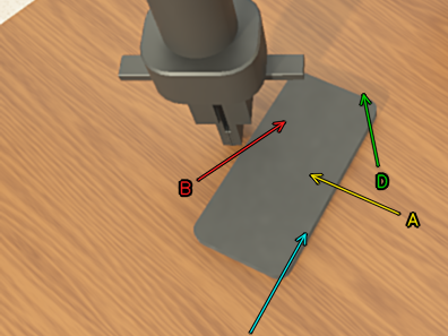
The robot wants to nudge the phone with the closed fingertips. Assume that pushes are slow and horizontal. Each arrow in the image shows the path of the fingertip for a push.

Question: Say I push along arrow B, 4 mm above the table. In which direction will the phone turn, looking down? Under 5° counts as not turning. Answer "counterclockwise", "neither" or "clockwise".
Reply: clockwise
